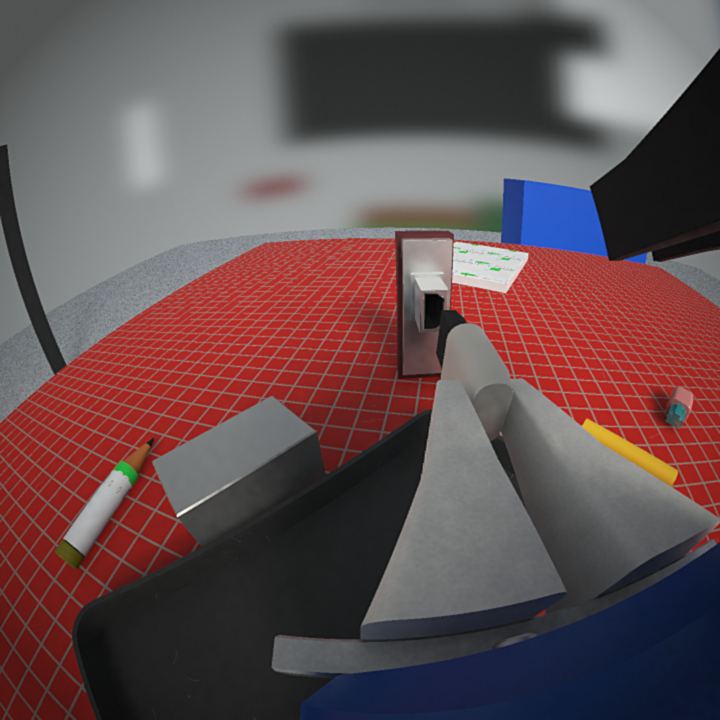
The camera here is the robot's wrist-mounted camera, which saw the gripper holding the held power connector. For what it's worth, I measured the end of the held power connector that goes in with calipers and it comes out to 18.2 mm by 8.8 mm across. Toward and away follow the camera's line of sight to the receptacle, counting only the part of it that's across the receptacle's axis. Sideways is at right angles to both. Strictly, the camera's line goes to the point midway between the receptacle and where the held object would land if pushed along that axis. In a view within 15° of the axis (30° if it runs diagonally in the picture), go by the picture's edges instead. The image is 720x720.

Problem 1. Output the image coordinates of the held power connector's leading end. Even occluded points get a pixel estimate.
[449, 332]
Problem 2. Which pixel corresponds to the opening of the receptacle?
[433, 311]
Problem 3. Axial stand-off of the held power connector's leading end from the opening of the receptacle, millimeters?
39 mm
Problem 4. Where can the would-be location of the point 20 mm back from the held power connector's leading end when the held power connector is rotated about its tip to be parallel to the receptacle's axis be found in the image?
[463, 360]
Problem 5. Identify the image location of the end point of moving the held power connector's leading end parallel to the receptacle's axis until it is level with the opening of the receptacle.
[430, 294]
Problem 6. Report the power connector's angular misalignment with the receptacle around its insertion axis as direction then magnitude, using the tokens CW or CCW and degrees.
CW 3
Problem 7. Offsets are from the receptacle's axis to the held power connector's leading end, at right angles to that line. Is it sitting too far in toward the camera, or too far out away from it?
Too far in toward the camera
